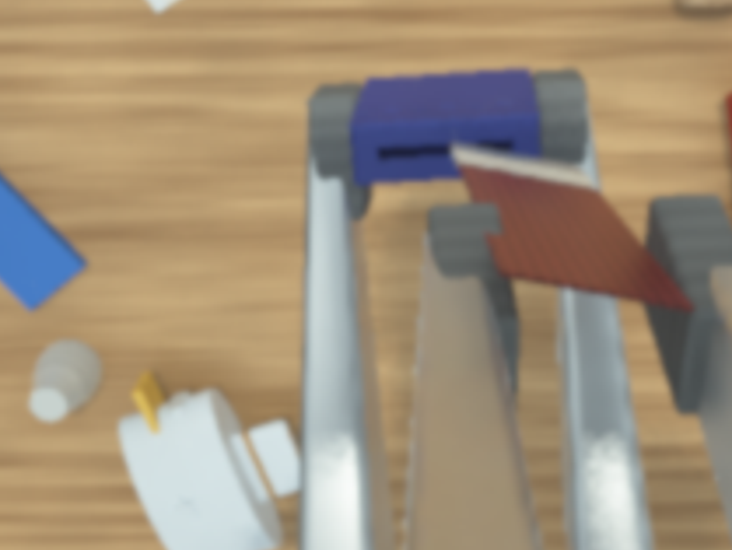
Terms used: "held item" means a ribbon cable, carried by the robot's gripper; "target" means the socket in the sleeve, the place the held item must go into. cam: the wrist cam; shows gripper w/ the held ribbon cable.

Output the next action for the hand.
Tilt the ribbon cable's rear end 6° to the left and 4° away from the viewer, pivoting on its tip. Twist it 16° anticlockwise, as seen from its rear end. Shift the ribbon cable 7.7 mm to the left. Then slide it straight in.
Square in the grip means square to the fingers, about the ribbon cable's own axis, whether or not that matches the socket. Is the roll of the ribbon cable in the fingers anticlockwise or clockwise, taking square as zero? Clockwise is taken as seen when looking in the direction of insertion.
Clockwise
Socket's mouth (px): (445, 150)
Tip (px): (515, 157)
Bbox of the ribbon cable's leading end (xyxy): [449, 141, 580, 172]
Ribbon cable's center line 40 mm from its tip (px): (581, 265)
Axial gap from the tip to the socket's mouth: 1.9 mm
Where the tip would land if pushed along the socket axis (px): (514, 152)
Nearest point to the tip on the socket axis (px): (445, 155)
